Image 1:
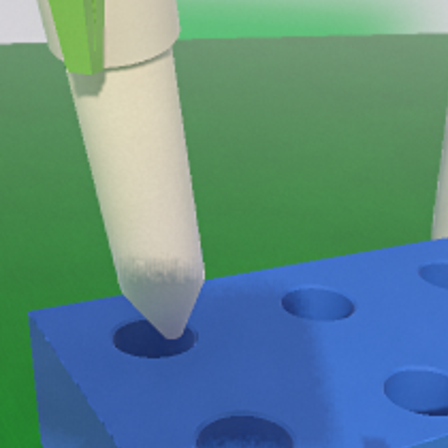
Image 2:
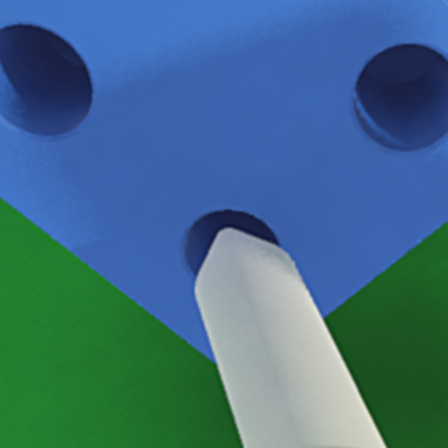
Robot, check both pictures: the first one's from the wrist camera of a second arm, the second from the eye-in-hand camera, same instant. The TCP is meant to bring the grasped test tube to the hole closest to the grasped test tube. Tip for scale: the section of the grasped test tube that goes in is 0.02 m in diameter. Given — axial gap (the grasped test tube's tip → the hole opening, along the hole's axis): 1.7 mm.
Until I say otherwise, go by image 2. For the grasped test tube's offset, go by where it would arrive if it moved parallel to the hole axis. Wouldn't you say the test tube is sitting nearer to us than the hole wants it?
Yes
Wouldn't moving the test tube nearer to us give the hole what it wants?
No
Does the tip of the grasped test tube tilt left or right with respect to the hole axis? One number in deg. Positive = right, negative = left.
-18
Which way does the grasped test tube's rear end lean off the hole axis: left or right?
Right
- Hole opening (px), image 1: [154, 335]
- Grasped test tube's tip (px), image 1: [172, 332]
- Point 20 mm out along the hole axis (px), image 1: [153, 262]
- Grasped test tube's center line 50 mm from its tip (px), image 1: [139, 161]
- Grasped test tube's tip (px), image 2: [228, 239]
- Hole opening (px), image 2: [232, 255]
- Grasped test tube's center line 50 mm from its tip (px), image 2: [290, 391]
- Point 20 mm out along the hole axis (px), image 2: [221, 307]
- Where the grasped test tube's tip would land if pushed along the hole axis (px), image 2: [229, 235]
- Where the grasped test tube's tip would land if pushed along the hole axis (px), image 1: [172, 338]
